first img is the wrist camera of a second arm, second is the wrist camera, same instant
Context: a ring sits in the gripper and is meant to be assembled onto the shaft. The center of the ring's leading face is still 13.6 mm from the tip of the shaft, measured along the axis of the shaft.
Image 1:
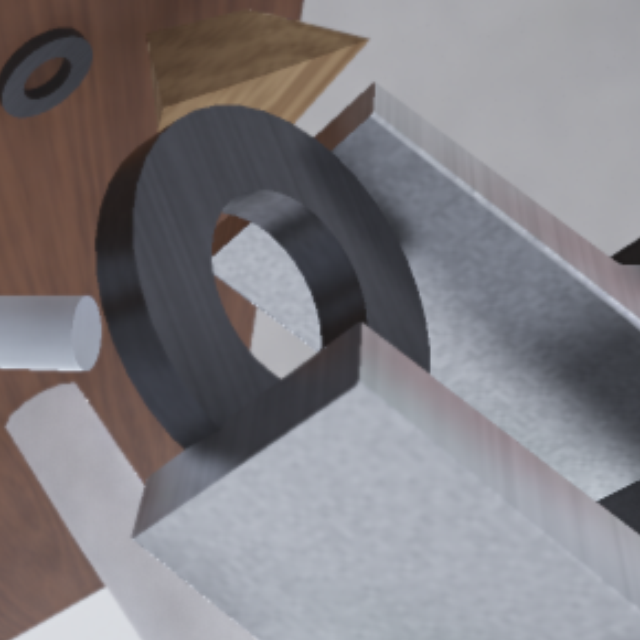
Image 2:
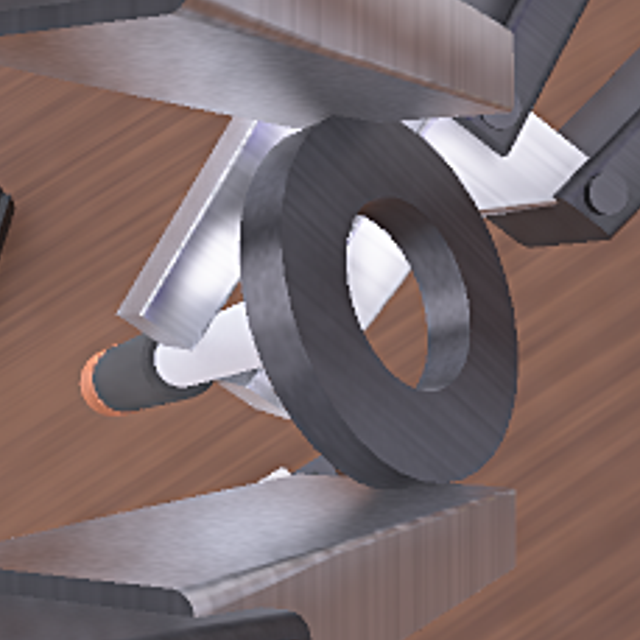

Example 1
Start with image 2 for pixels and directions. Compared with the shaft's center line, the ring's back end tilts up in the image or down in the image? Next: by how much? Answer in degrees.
0°
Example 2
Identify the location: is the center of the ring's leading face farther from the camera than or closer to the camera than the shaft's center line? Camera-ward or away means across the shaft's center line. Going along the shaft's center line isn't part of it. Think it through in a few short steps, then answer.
Image 2: leading end at (368, 307), shaft at (286, 322)
Image 1: leading end at (247, 307), shaft at (87, 333)
Let g be the gap along the axis, d the offset away from image 2's camera, and s the offset downward in image 2
s ≈ 1.0 mm
In image 2 it looks 6.5 mm out along the axis: 0.31 g + 0.95 d - 0.01 s = 6.5
In image 1 it looks 12.0 mm out along the axis: 0.93 g - 0.3 d + 0.23 s = 12.0
Solving: g = 13.5 mm, d = 2.5 mm
=> Farther
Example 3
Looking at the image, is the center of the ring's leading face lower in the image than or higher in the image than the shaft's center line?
Lower
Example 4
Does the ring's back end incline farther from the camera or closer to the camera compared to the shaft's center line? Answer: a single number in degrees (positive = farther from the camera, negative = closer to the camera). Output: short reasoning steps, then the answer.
If it were straight, the ring would be seen about 22° from end-on
It's seen about 55° from end-on
Its back end leans 55 - 22 = 33° farther from the camera, so its leading end points closer to the camera
=> 33
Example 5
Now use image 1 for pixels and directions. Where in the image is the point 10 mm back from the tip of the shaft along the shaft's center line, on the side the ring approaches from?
(205, 335)
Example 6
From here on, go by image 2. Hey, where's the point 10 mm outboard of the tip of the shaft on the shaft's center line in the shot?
(323, 309)
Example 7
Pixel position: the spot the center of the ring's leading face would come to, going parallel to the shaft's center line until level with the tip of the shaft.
(314, 324)
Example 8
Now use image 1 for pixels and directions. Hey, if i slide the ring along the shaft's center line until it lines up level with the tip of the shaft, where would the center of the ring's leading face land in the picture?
(81, 306)
